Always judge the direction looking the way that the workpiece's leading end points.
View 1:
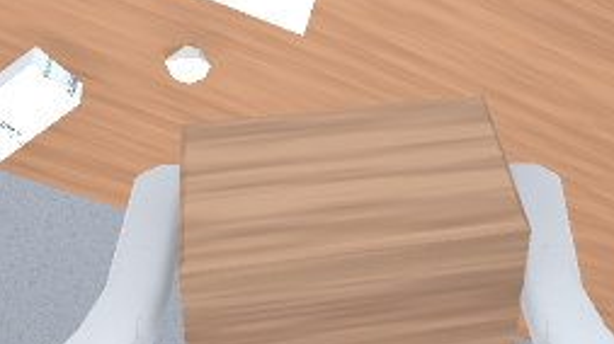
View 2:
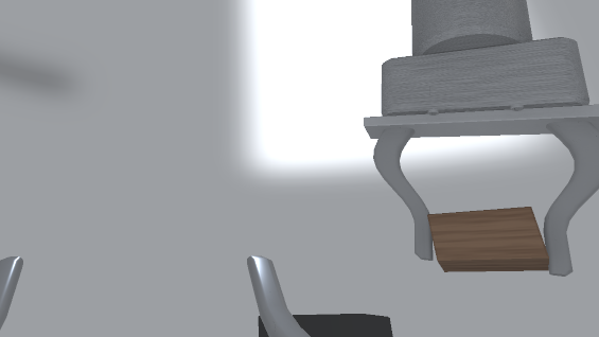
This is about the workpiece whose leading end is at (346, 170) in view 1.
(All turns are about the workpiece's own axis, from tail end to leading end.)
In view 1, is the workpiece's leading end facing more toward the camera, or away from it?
Toward
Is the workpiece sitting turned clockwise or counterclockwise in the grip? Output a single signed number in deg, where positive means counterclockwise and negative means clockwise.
-9
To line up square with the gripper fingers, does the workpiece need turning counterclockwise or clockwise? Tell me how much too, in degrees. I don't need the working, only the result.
Counterclockwise, 9°
